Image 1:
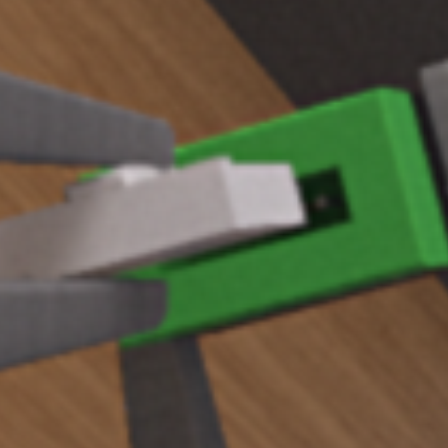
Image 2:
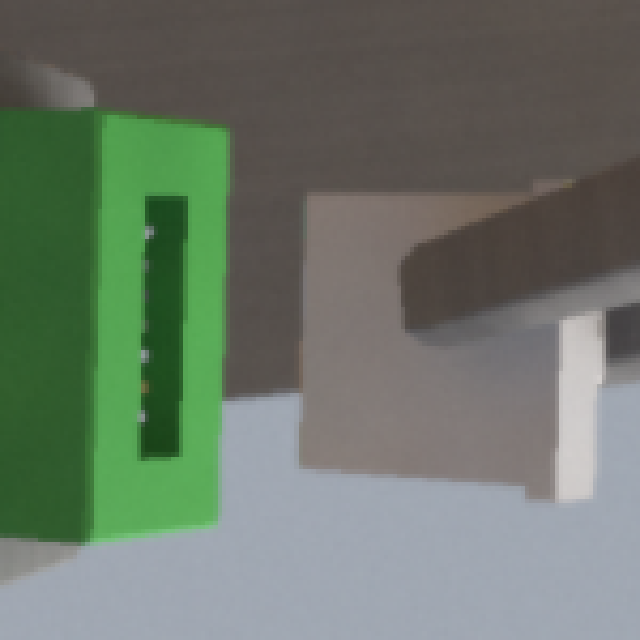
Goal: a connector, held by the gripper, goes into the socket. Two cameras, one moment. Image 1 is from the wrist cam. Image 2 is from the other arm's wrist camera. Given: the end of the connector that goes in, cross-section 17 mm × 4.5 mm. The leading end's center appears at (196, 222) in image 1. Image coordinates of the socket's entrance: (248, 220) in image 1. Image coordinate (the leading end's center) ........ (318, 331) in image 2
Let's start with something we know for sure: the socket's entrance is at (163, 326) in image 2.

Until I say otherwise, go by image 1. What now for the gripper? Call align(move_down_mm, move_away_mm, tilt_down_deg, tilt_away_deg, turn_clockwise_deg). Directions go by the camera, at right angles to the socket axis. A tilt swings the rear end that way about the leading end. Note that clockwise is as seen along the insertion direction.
align(-0.1, -0.1, -1, 0, 0)
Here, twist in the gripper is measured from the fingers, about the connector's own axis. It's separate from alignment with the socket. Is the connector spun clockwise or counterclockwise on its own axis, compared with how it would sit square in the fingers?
counterclockwise
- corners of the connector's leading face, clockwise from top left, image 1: (89, 222), (291, 165), (306, 222), (103, 278)
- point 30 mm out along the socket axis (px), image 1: (105, 224)
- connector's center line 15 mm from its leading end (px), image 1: (121, 226)
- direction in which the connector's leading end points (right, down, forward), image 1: [0.24, -0.02, 0.97]
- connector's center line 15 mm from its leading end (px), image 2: (534, 339)
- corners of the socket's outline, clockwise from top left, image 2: (145, 192), (187, 195), (180, 456), (138, 460)
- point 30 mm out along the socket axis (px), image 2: (583, 343)
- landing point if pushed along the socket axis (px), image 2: (163, 324)
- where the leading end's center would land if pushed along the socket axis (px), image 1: (247, 221)
